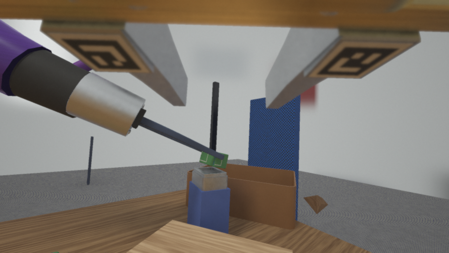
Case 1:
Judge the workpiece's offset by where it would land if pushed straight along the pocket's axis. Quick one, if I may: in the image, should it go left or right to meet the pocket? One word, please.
left
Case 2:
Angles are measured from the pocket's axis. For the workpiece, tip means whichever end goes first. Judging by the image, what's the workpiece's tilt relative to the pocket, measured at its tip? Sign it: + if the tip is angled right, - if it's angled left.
-10°
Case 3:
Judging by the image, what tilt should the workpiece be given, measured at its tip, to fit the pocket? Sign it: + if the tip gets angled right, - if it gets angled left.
10°
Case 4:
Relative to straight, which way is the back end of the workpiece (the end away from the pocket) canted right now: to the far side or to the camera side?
Far side
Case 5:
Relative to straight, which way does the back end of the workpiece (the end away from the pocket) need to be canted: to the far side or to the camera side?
Camera side
